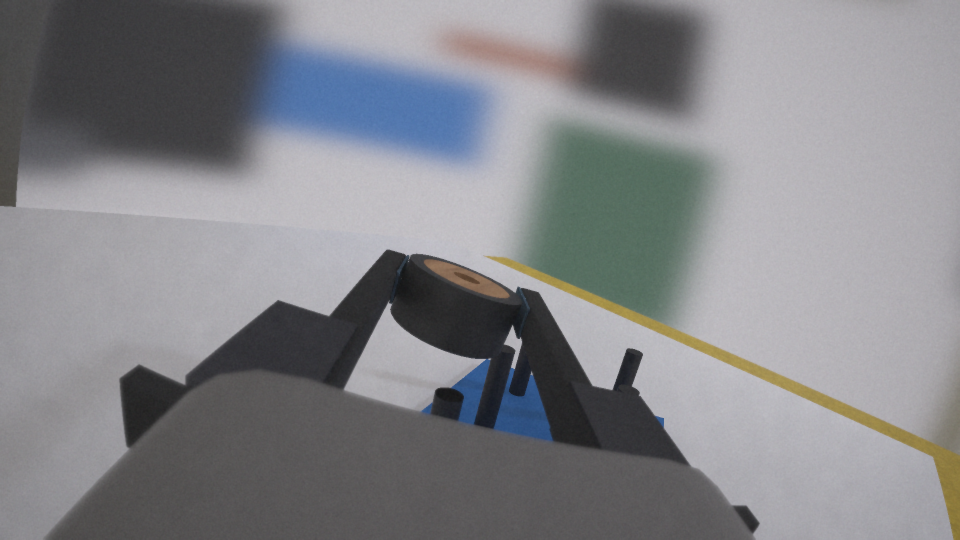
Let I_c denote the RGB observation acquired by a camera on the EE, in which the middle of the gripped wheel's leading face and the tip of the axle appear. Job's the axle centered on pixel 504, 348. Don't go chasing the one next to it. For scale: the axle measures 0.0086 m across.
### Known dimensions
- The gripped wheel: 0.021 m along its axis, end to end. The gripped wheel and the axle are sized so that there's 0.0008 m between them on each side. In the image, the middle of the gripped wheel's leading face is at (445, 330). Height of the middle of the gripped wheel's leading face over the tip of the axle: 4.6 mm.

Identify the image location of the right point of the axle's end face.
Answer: (515, 350)
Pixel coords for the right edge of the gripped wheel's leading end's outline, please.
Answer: (499, 352)
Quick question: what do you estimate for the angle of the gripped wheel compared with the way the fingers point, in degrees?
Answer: 93 deg
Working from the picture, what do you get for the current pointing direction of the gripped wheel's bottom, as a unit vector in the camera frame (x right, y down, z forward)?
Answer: [-0.38, 0.91, 0.15]
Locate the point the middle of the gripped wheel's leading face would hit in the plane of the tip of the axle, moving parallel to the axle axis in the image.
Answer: (442, 341)
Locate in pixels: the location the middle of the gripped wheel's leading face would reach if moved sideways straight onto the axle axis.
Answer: (507, 337)
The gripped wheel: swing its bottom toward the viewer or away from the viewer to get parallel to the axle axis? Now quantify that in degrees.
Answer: Away, 3 deg
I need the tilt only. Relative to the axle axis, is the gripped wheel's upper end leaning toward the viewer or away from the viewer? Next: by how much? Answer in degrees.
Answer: Away, 3 deg
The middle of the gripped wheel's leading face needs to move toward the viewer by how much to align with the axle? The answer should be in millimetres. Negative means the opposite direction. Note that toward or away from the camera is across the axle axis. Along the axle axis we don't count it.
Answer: -8.4
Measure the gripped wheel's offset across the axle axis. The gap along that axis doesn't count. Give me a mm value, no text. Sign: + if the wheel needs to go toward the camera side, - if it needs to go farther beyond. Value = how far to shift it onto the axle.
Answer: -8.4
